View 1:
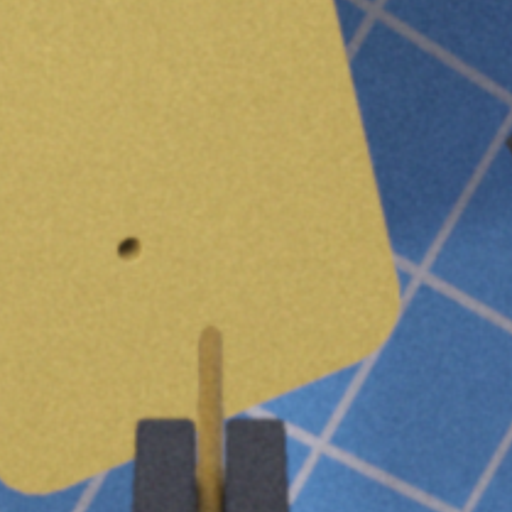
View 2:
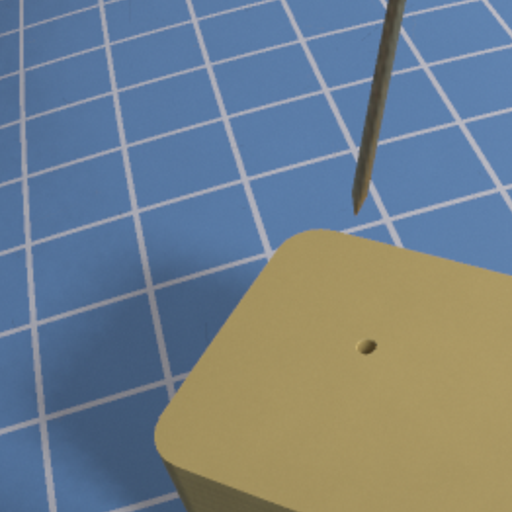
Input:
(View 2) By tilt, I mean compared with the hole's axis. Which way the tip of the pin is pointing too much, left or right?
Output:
It points too much to the left.
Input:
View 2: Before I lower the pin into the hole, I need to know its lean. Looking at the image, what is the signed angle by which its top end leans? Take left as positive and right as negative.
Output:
-17°
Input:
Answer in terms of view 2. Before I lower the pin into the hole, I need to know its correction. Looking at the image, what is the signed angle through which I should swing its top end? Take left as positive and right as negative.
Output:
17°
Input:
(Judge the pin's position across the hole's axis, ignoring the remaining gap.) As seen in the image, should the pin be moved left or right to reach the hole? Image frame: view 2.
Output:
Left
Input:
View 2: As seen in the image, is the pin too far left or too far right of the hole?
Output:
Too far right
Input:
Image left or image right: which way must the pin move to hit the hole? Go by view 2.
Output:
Image left
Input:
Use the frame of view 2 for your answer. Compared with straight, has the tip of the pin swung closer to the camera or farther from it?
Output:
closer
